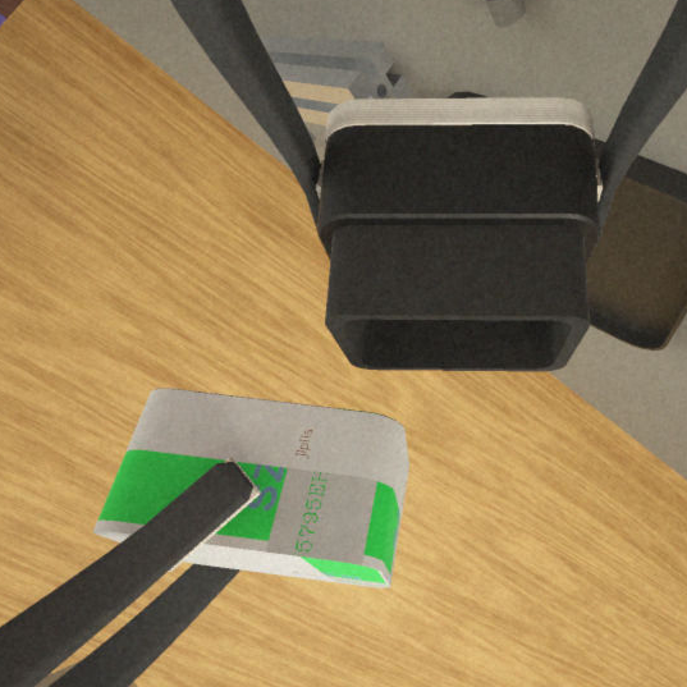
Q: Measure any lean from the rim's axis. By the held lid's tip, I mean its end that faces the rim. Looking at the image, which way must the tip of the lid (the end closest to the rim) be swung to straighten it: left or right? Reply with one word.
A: left

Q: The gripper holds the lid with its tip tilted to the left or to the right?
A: The tip is tilted to the right.

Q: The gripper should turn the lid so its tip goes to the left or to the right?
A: So the tip goes to the left.

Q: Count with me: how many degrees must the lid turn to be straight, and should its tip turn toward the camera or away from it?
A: 10 degrees, toward the camera.

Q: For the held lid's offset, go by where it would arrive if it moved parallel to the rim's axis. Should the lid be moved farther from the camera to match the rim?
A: No

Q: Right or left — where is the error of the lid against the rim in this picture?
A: Left

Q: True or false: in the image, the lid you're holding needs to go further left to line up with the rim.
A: False

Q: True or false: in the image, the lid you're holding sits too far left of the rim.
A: True
